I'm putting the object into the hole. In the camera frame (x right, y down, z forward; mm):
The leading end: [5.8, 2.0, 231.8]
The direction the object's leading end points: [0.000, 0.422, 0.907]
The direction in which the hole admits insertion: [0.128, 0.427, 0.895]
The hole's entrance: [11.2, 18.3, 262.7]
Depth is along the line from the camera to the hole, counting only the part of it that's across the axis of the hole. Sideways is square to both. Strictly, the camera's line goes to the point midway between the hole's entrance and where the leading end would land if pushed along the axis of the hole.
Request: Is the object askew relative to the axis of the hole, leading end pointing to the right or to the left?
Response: Left

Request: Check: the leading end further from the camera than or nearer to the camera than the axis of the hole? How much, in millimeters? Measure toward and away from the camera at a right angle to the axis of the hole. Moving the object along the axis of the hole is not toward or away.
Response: Further, 2 mm

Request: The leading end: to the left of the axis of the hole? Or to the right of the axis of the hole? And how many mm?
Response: Left, 1 mm

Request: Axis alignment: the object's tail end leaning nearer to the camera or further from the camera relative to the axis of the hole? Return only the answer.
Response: Nearer
